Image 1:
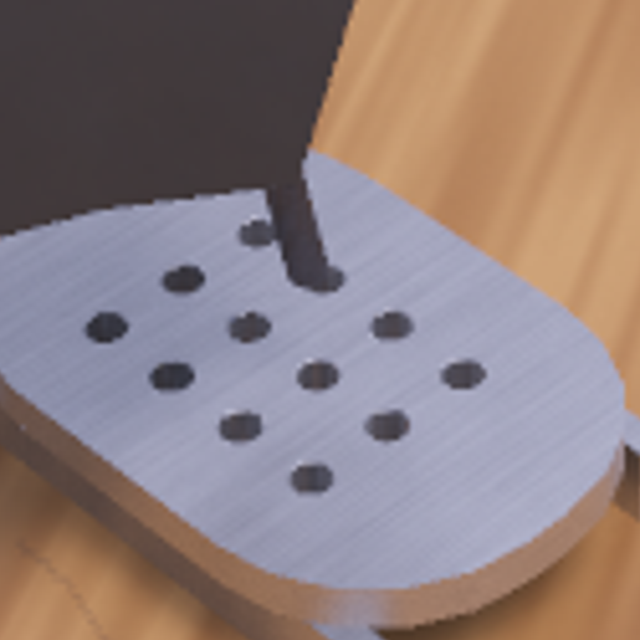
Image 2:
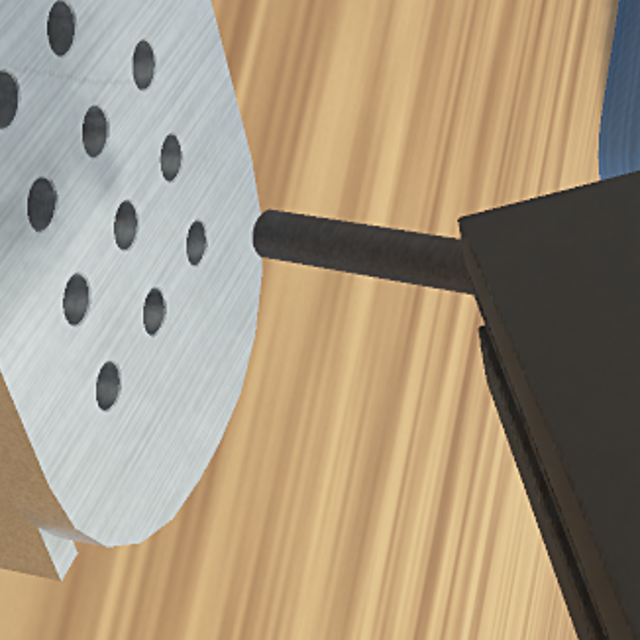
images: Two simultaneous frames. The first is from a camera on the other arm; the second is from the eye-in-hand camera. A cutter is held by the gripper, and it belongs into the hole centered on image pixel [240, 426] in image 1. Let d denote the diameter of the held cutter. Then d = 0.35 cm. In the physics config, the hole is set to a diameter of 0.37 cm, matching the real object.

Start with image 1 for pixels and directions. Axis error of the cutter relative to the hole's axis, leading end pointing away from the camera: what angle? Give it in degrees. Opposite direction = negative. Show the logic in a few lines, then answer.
Leading end at (309,275)
10 mm back along its center line: (285,189)
If it were straight, that would be at (300,180)
The difference has a component of 6.8 px toward the camera
At about 8.15 px/mm, that's 6.8 / 8.15 = 0.8 mm
Its back end leans asin(0.8 / 10) = 5° that way, so its leading end points away from the camera
Answer: 5

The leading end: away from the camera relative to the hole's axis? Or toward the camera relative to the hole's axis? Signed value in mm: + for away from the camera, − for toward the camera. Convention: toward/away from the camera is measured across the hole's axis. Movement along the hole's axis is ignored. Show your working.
Image 1: leading end at (309,275), hole at (240,426)
Image 2: leading end at (262,232), hole at (77,299)
Let g be the gap along the axis, d the offset away from image 1's camera, and s the offset to the right in image 1
s ≈ 6.9 mm
In image 1 it looks 11.6 mm out along the axis: 0.72 g + 0.69 d - 0.01 s = 11.6
In image 2 it looks -6.1 mm across the axis (down is positive): -1.0 d - 0.1 s = -6.1
Solving: g = 11.0 mm, d = 5.4 mm
Answer: 5.4

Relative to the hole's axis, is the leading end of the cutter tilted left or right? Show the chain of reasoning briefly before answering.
Leading end at (309,275)
10 mm back along its center line: (285,189)
If it were straight, that would be at (300,180)
The difference has a component of 16.0 px left
At about 12.68 px/mm, that's 16.0 / 12.68 = 1.3 mm
Its back end leans asin(1.3 / 10) = 7° that way, so its leading end points right
Answer: Right
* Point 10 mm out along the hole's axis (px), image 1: (229,337)
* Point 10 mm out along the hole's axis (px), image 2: (202,311)
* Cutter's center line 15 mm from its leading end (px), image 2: (457,265)
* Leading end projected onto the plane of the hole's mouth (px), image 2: (127,224)
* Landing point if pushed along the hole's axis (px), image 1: (318,374)
